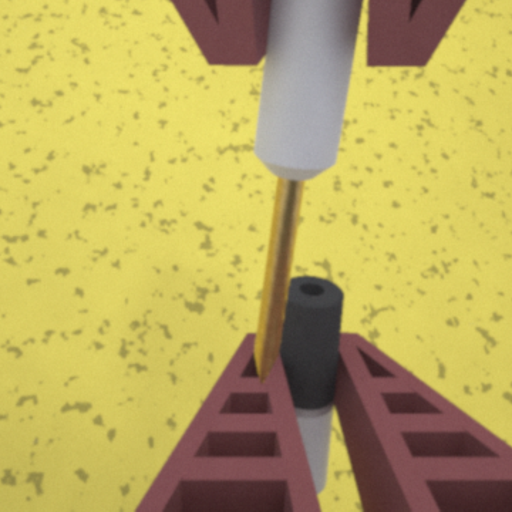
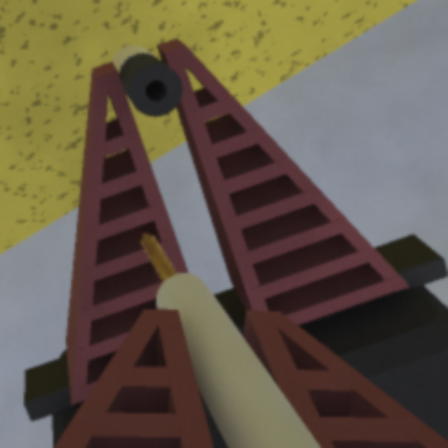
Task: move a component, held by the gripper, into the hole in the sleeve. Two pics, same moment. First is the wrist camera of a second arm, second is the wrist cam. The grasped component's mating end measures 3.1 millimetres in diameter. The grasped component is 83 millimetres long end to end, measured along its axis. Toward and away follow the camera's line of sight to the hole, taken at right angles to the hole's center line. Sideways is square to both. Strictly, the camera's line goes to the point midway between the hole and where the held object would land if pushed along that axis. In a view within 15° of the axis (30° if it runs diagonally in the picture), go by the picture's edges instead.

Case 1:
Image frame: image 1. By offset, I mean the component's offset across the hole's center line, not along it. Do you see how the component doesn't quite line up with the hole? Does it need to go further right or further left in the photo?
It needs to go further right.
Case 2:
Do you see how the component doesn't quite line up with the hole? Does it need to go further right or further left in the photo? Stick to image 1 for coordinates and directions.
It needs to go further right.
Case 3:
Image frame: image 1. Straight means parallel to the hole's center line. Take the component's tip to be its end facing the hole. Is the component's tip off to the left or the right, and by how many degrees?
The left, 5°
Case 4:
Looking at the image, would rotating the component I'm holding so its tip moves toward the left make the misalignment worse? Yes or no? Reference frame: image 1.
Yes
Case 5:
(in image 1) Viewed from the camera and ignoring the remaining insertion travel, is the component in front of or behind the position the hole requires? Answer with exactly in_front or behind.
in_front
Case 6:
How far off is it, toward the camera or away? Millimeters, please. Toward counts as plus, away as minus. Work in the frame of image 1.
+30 mm
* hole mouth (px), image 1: (311, 289)
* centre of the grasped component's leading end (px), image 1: (261, 382)
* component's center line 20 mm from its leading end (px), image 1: (281, 244)
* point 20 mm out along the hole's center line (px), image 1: (319, 183)
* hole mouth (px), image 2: (156, 90)
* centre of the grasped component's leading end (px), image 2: (143, 233)
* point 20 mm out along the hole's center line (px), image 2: (172, 108)
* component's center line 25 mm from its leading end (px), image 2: (173, 283)
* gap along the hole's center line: 2 mm
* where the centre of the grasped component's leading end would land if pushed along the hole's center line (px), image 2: (142, 230)
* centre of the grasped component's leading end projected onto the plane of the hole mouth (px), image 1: (261, 395)
